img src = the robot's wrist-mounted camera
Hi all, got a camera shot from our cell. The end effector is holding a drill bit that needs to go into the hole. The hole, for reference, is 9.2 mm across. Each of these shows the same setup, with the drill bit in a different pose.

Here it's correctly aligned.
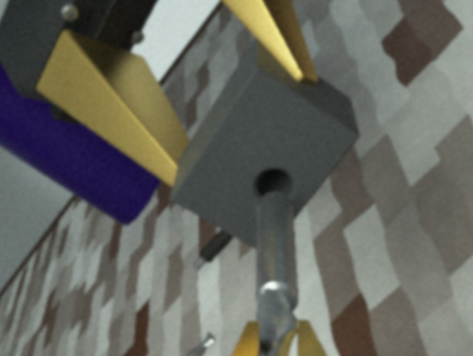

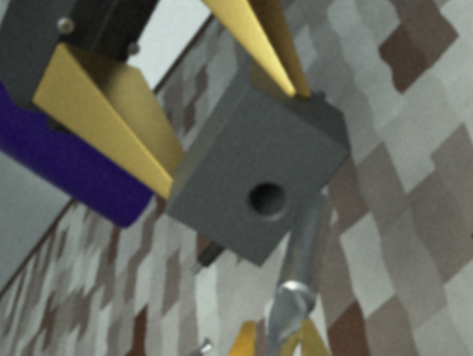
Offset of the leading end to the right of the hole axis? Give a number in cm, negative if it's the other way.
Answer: 1.2

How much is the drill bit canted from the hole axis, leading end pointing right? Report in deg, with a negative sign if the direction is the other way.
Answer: 9

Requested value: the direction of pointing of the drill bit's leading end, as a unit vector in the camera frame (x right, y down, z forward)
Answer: [0.17, -0.63, 0.76]

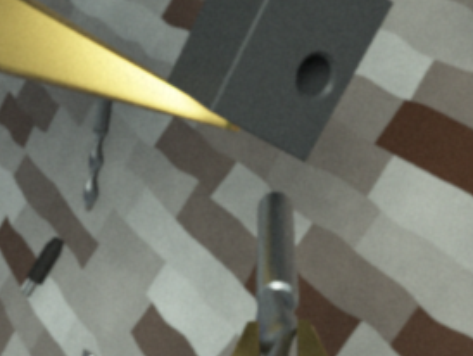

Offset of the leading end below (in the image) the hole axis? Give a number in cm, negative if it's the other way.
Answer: 3.0

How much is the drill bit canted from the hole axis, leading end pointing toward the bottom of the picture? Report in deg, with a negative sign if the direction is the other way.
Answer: -18

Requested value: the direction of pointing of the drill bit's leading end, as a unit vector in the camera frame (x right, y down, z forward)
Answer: [0.01, -0.63, 0.77]

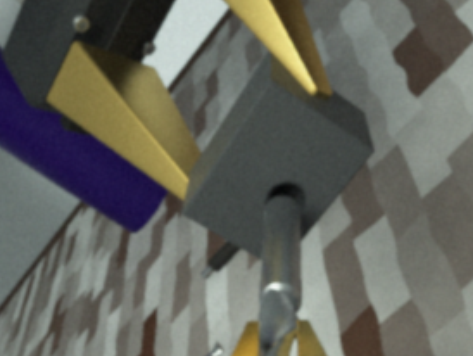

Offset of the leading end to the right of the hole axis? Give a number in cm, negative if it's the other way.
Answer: -0.1

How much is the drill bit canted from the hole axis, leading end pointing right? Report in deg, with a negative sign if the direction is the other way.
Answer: 1

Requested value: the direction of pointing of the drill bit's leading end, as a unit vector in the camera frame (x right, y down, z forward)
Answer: [0.04, -0.62, 0.79]

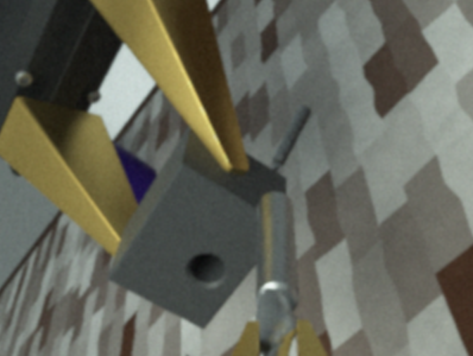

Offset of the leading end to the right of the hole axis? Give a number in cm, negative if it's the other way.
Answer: 1.6

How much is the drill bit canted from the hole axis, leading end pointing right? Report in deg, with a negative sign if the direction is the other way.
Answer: -1

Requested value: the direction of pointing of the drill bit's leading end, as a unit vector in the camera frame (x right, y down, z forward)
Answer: [0.01, -0.63, 0.77]

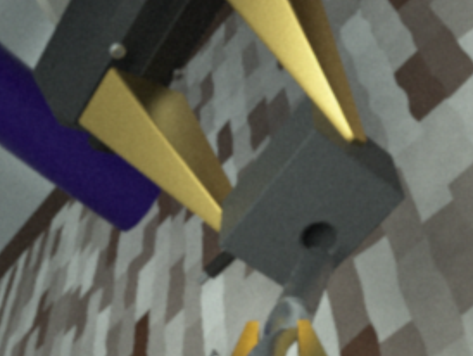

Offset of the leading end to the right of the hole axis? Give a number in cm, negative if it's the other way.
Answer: -0.1

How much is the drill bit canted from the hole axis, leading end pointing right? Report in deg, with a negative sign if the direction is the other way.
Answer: 9

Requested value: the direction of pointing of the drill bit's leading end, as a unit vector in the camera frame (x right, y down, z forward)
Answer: [0.21, -0.39, 0.90]
